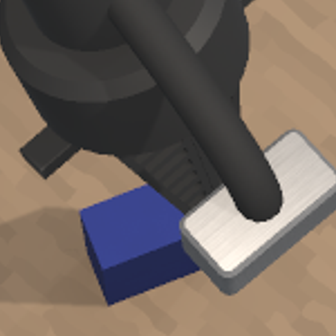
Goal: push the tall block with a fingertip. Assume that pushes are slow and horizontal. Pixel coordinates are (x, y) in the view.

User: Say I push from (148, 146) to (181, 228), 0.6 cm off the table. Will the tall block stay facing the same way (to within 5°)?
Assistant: No
